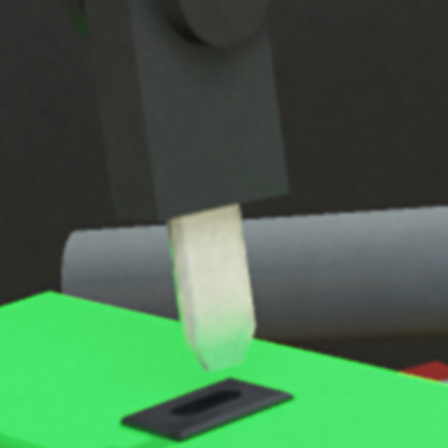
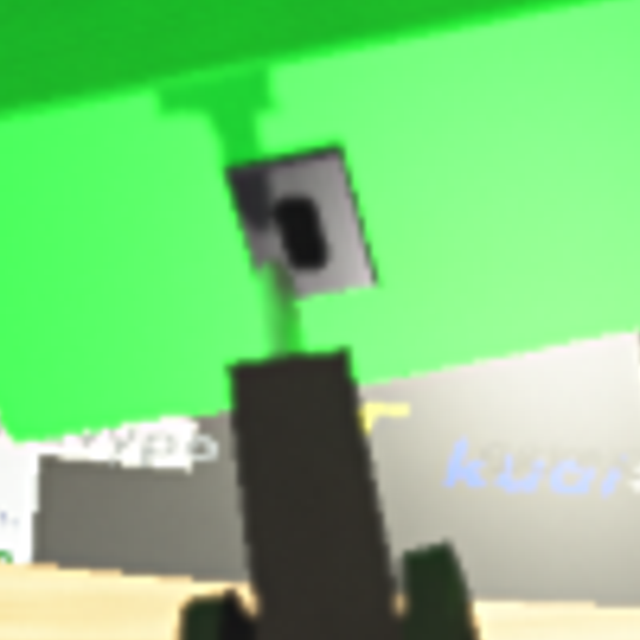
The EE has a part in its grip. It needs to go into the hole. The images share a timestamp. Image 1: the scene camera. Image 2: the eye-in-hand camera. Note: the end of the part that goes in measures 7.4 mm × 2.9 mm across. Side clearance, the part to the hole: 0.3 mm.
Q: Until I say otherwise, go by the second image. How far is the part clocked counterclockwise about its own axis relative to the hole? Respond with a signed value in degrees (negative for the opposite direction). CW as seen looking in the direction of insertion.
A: -8
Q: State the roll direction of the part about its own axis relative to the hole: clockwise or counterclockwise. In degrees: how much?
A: clockwise, 8°
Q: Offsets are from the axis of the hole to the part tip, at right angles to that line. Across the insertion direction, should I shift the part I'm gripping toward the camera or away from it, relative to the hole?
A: I should shift it toward the camera.
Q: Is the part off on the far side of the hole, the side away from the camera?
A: Yes
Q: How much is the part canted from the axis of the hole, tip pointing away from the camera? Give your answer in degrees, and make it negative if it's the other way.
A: -1
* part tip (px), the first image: x=223, y=366
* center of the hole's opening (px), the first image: x=206, y=402
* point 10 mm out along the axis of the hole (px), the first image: x=193, y=301
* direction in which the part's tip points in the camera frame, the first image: [0.14, 0.98, 0.14]
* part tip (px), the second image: x=274, y=279
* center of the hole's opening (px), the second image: x=302, y=234
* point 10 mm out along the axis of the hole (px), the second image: x=306, y=319
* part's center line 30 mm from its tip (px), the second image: x=320, y=587
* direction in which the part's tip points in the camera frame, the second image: [-0.14, -0.53, 0.83]
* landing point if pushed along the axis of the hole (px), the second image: x=273, y=247
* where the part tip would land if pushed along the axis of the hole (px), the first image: x=228, y=405
